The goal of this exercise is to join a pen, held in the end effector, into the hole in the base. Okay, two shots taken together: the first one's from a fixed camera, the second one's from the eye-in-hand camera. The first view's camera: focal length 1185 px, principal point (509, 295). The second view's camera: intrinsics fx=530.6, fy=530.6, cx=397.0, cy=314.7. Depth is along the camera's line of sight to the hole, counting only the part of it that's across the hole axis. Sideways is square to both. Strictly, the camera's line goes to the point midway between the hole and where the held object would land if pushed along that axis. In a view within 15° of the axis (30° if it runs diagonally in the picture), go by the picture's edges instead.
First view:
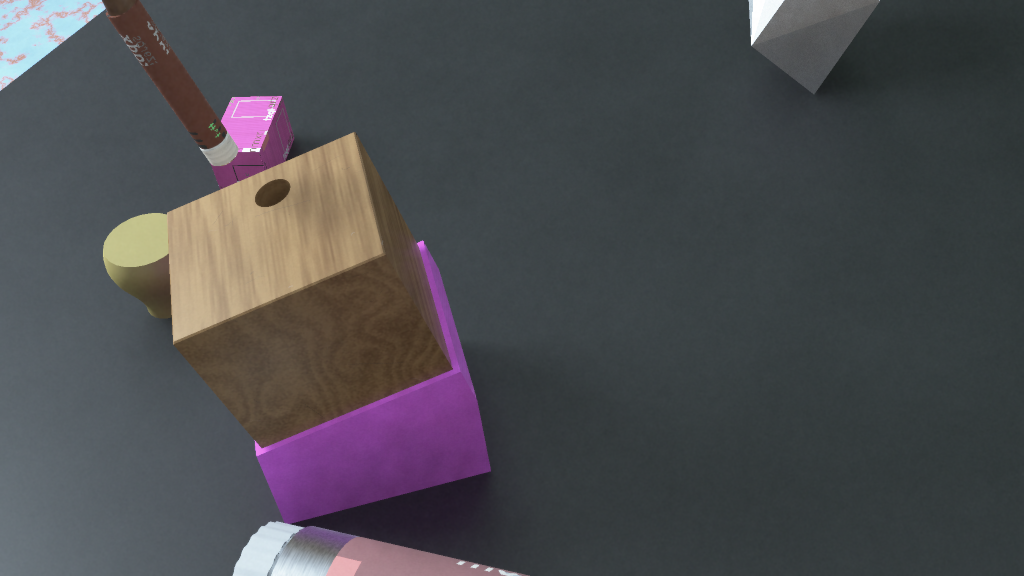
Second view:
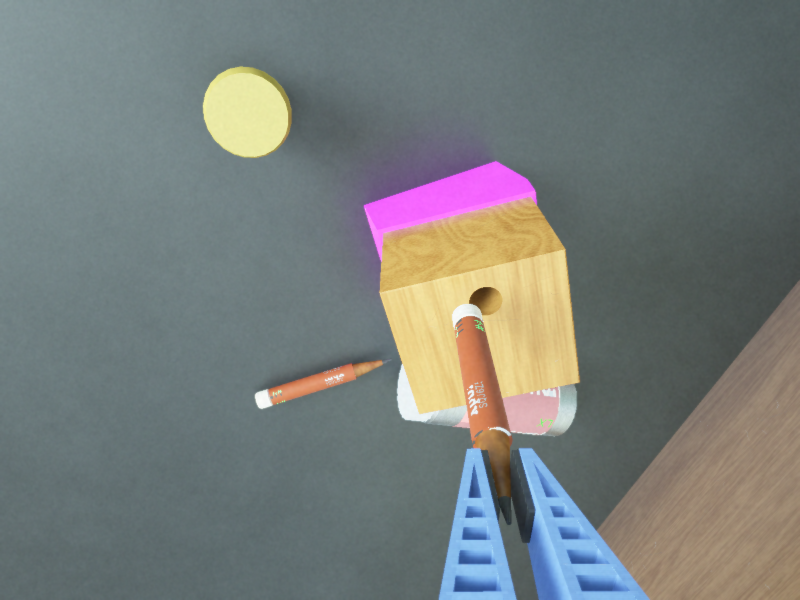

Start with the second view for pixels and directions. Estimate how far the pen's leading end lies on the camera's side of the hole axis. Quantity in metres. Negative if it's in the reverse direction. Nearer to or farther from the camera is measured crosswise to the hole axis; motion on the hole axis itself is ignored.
0.0067
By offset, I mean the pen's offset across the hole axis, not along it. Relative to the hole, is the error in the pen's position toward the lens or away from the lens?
Toward the lens
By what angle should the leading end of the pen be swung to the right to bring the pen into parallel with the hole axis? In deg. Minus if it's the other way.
0
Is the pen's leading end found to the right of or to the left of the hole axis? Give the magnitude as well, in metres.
Left, 0.0085 m
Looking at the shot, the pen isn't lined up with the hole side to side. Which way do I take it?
Right
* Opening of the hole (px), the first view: (272, 192)
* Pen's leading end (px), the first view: (225, 156)
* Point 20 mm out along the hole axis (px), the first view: (245, 152)
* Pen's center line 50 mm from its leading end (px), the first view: (148, 44)
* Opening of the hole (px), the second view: (485, 301)
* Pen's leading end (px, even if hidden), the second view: (466, 314)
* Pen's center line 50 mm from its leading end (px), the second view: (484, 404)
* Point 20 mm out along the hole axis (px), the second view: (493, 327)
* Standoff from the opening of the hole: 0.0172 m
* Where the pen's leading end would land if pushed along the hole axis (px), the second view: (461, 292)
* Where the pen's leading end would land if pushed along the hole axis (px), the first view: (248, 191)
